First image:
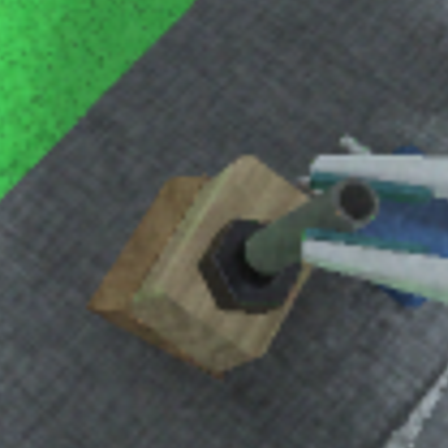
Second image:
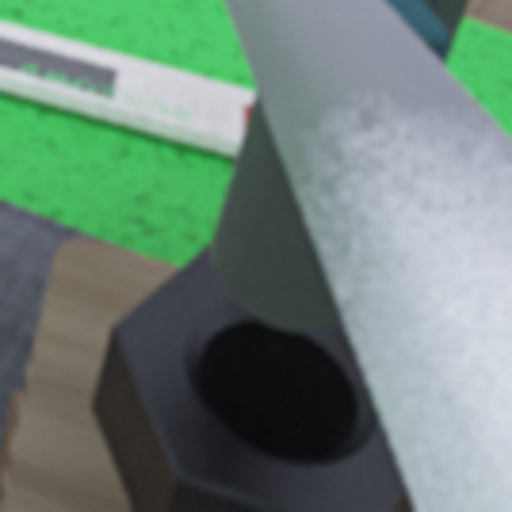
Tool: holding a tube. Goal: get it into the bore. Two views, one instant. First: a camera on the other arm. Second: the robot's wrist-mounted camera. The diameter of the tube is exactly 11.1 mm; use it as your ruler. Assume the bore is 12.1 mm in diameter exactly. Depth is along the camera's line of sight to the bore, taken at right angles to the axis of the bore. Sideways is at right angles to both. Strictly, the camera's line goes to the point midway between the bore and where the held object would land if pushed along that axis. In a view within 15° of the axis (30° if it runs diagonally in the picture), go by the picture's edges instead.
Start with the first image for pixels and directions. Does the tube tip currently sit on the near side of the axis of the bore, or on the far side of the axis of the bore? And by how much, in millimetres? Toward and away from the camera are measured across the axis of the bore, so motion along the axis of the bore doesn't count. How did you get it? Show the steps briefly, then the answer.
The first image: tip at (265, 252), bore at (259, 261)
The second image: tip at (285, 267), bore at (280, 378)
Let g be the gap along the axis, d the offset away from the first image's camera, and s the offset downward in the first image
s ≈ -1.3 mm
In the first image it looks 2.4 mm out along the axis: 0.48 g + 0.88 d = 2.4
In the second image it looks 7.6 mm out along the axis: 0.61 g - 0.24 d - 0.76 s = 7.6
Solving: g = 9.8 mm, d = -2.6 mm
So: Near side, 2.6 mm
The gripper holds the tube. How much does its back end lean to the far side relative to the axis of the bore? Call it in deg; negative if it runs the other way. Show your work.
If it were straight, the tube would be seen about 29° from end-on
It's seen about 29° from end-on
Its back end leans 29 - 29 = 0°
So: 0
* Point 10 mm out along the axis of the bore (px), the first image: (276, 252)
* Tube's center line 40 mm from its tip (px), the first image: (343, 208)
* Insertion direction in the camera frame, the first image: [-0.29, 0.27, 0.92]
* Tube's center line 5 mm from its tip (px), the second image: (299, 226)
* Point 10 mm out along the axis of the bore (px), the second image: (308, 300)
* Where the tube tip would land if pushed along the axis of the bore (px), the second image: (259, 345)
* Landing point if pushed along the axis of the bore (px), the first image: (248, 261)
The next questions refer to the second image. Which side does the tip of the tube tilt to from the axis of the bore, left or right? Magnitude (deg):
0°
